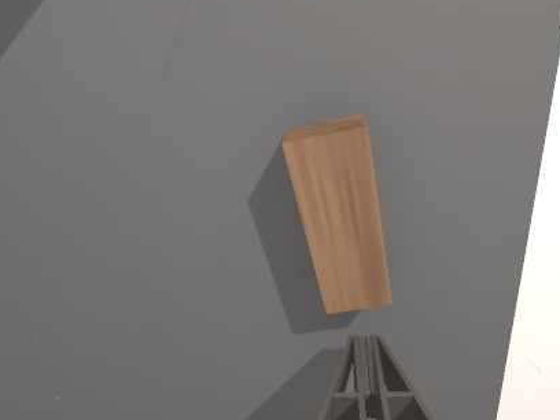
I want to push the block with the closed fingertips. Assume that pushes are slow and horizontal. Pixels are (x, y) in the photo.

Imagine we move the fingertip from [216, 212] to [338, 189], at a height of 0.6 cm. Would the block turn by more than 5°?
Yes.
